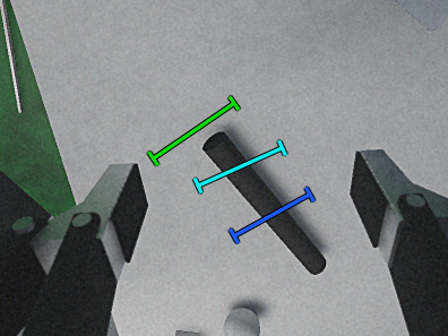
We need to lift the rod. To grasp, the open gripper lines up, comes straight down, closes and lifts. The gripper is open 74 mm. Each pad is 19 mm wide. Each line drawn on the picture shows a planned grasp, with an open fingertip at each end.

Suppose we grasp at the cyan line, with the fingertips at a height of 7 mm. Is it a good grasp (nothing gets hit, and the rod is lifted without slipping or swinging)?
Yes
